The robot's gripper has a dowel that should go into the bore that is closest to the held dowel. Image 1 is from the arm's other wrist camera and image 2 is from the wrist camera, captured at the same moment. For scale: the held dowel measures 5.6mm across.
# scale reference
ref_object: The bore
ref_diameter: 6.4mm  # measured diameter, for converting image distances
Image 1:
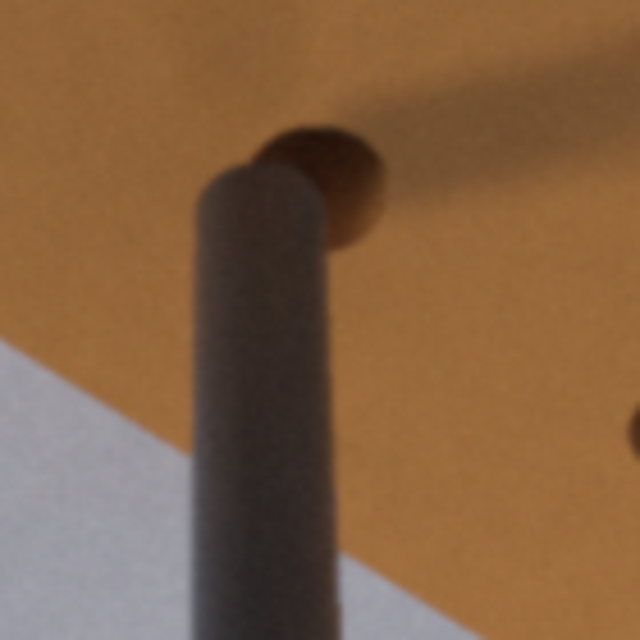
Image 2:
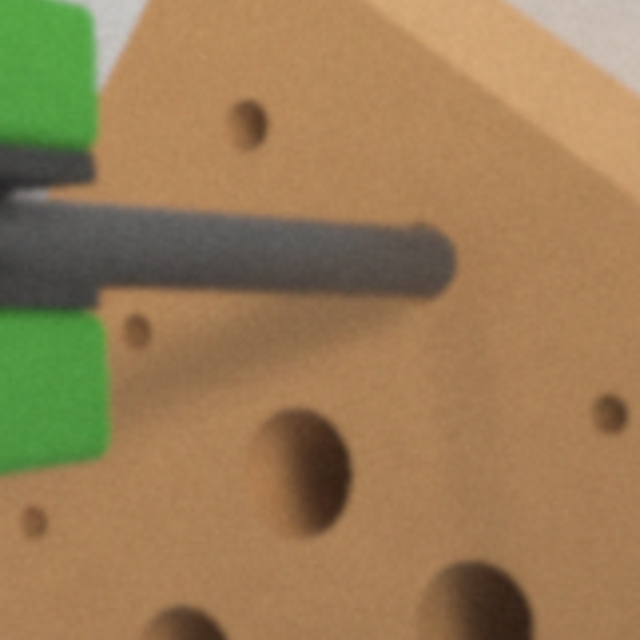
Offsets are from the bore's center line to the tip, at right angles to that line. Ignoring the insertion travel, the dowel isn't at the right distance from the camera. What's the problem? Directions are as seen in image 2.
It's too close to the camera.
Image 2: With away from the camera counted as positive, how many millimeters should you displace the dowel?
2.4 mm
